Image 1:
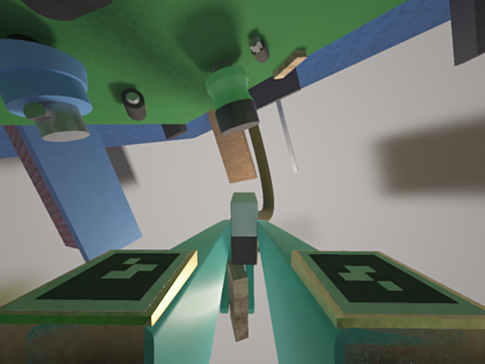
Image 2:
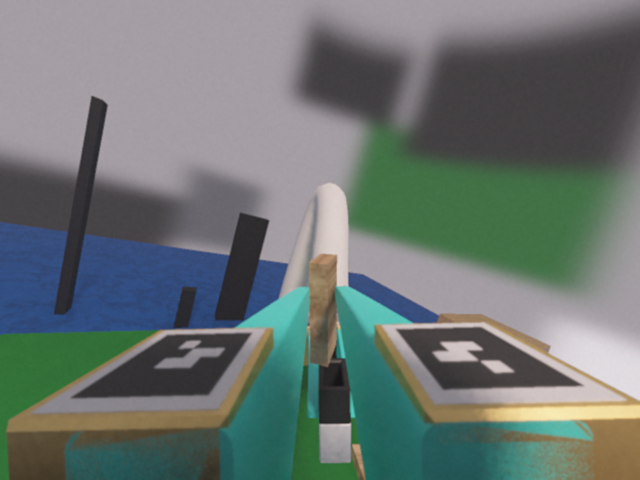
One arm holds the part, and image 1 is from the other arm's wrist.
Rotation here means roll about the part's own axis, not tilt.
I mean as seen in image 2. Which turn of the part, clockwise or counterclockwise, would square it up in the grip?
counterclockwise

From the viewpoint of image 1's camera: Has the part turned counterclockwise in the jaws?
yes

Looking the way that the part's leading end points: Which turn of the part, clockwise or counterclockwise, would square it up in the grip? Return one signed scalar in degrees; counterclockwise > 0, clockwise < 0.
+17.3

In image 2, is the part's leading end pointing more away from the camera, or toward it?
away

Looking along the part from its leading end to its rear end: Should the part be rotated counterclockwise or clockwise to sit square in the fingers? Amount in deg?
clockwise, 17.3 degrees
